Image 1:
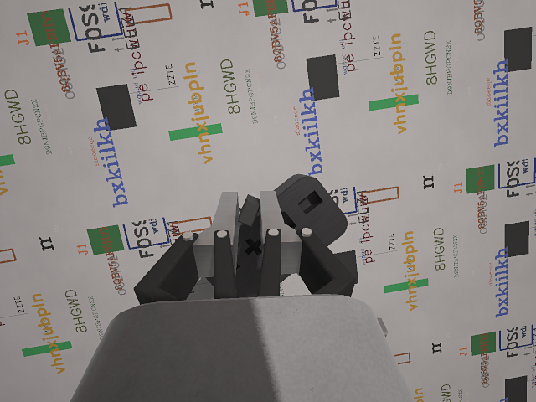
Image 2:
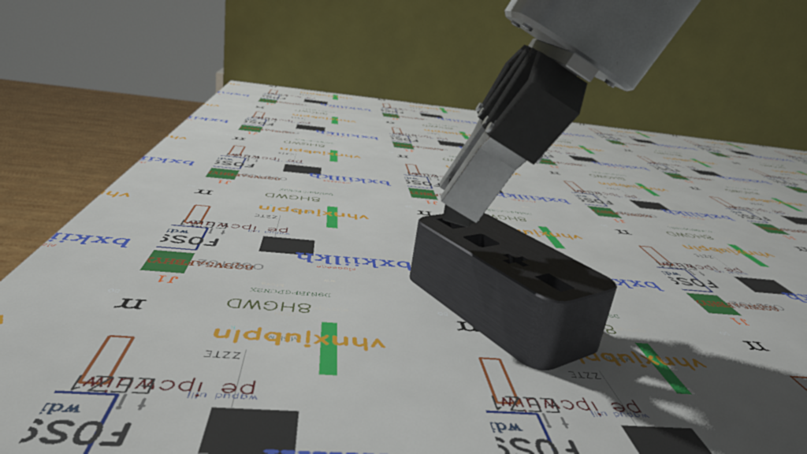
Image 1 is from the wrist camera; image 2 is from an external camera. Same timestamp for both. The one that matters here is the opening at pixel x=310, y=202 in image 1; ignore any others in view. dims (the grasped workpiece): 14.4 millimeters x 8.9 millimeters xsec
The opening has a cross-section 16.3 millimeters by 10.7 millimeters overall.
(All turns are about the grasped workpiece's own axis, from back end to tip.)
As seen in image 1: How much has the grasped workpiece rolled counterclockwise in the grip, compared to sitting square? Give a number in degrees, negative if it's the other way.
-25
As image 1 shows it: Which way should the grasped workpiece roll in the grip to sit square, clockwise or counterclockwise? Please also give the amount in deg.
Counterclockwise, 25°
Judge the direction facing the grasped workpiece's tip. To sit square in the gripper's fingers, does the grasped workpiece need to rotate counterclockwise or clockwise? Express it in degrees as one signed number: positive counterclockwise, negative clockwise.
-25
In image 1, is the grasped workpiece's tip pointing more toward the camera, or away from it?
Away
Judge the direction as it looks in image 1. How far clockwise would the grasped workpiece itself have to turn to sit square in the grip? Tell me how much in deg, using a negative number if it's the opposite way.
-25
